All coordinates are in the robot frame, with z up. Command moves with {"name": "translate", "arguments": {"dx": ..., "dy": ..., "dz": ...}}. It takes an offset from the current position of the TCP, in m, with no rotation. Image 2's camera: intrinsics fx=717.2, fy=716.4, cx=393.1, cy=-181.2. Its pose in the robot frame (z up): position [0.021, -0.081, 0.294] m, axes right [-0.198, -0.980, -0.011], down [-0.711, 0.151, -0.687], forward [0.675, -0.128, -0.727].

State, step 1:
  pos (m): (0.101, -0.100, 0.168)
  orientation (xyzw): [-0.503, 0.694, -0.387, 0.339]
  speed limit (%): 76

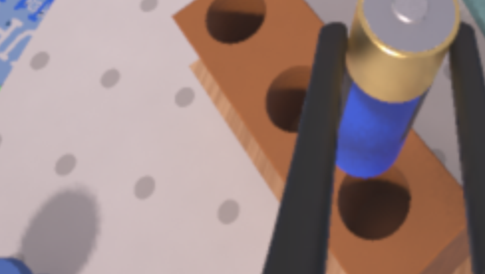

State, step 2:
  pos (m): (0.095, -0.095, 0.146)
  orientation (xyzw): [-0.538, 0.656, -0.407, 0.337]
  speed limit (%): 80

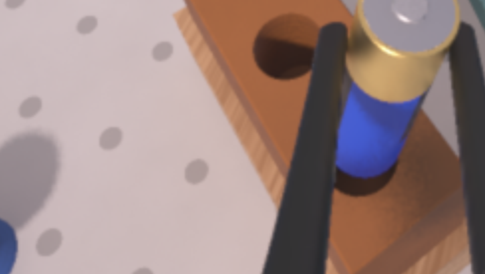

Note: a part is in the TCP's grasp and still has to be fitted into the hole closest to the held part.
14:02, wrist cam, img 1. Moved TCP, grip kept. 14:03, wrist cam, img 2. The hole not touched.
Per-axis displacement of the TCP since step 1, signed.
(-0.006, 0.005, -0.022)
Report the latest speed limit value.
80%
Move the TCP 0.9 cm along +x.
{"name": "translate", "arguments": {"dx": 0.009, "dy": 0.000, "dz": 0.000}}
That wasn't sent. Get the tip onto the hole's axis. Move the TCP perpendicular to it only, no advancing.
{"name": "translate", "arguments": {"dx": -0.001, "dy": 0.002, "dz": 0.000}}
